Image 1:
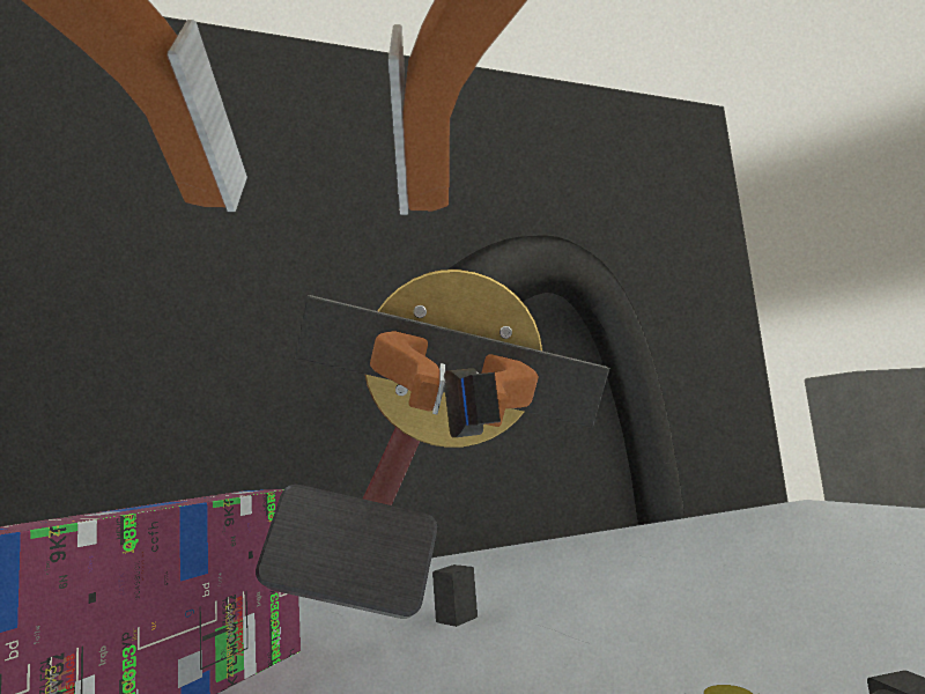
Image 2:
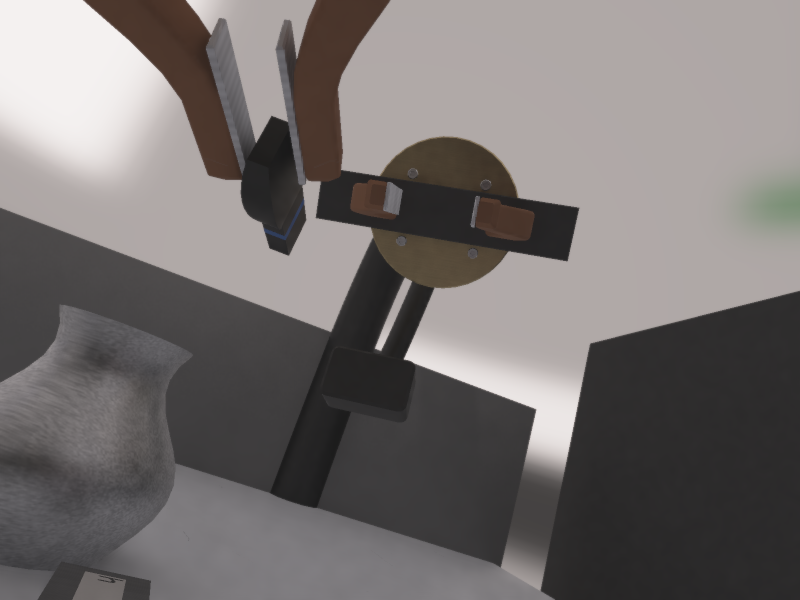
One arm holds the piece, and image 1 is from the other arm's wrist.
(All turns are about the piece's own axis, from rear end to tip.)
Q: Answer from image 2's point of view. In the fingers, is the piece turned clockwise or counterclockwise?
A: clockwise

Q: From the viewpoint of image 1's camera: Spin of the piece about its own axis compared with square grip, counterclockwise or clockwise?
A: counterclockwise
